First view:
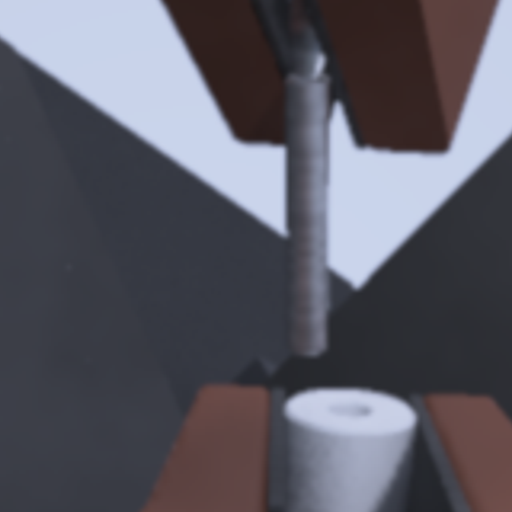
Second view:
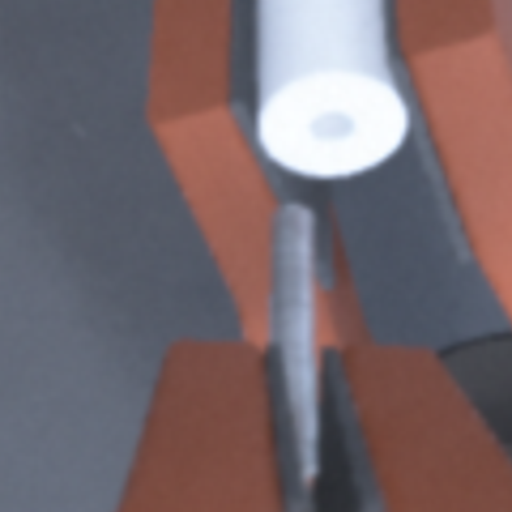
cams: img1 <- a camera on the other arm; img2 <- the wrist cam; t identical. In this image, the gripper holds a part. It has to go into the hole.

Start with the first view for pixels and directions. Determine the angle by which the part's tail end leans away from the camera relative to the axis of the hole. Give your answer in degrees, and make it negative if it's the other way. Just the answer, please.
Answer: -8
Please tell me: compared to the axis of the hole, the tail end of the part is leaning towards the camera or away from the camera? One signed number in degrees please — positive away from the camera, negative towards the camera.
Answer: -8
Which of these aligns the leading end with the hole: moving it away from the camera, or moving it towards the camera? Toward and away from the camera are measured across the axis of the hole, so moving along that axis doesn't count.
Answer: away
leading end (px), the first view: (306, 349)
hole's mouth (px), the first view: (349, 408)
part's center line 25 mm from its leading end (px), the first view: (307, 79)
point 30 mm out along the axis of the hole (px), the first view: (371, 97)
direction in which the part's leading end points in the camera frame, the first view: [0.04, 0.90, 0.44]
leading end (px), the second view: (291, 214)
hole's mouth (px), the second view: (331, 129)
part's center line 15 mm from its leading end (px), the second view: (292, 361)
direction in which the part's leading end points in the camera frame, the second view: [0.07, -0.90, 0.44]
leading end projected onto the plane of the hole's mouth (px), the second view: (290, 159)
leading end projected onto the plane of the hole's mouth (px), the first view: (302, 415)
